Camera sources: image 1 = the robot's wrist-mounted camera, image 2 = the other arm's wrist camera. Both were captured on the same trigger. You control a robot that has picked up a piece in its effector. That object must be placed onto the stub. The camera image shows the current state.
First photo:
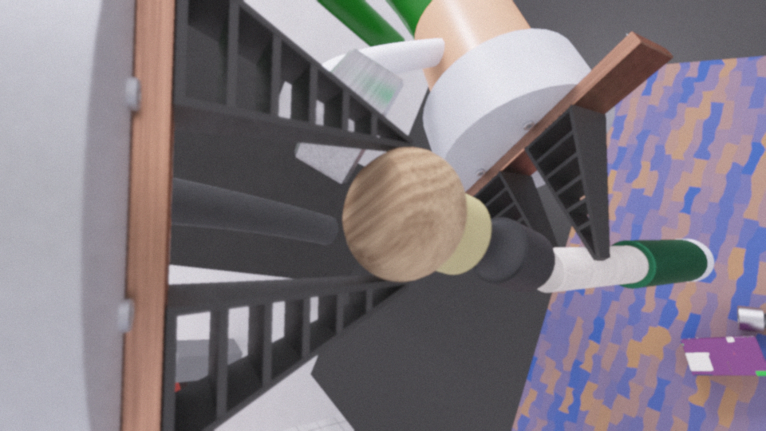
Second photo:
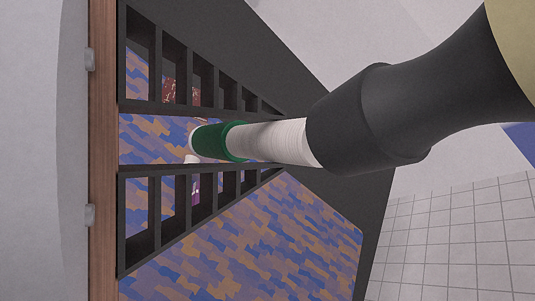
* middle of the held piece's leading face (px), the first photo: (524, 260)
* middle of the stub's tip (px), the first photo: (544, 270)
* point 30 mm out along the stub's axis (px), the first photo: (485, 274)
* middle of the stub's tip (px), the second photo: (321, 141)
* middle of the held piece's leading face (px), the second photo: (339, 136)
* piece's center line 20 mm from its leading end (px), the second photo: (406, 107)
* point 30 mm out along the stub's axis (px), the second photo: (423, 142)
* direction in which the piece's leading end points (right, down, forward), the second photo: [-0.41, 0.25, 0.87]
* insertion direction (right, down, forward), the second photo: [-0.55, -0.02, 0.84]
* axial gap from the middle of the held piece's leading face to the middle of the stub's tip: 10.3 mm
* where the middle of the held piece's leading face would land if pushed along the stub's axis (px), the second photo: (313, 136)
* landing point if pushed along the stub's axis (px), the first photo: (543, 259)
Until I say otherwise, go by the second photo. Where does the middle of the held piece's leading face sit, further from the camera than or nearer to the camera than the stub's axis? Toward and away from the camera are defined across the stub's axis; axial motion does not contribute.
nearer
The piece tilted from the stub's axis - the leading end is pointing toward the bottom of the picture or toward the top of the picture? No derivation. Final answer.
down
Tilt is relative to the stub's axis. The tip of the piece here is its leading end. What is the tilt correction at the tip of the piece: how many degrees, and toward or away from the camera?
8° toward the camera
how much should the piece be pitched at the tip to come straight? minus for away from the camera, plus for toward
+8°
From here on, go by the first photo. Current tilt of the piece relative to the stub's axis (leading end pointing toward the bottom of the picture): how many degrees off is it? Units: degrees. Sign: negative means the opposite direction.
13
